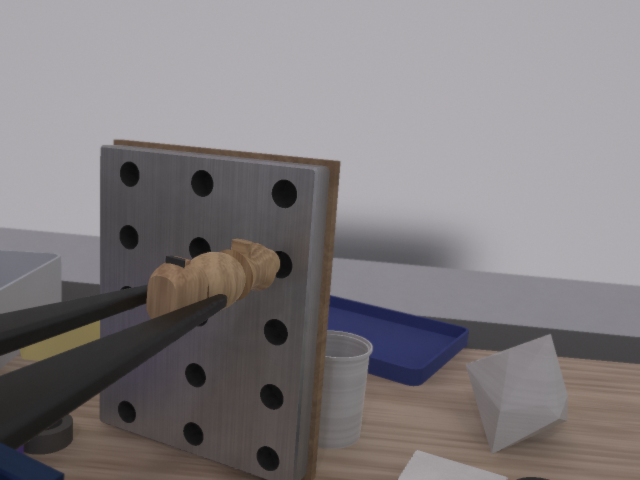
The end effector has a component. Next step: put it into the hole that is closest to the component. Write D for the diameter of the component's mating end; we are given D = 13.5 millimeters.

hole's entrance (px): [279, 264]
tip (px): [268, 262]
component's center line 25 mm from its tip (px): [240, 272]
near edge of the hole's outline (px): [291, 260]
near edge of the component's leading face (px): [279, 258]
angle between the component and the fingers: 0.0 deg
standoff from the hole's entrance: 0.9 cm
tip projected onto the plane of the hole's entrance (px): [277, 259]
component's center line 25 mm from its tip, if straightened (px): [240, 272]
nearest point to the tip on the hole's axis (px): [271, 267]
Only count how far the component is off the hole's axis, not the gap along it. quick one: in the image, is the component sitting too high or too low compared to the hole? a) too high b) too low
a
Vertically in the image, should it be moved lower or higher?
Lower
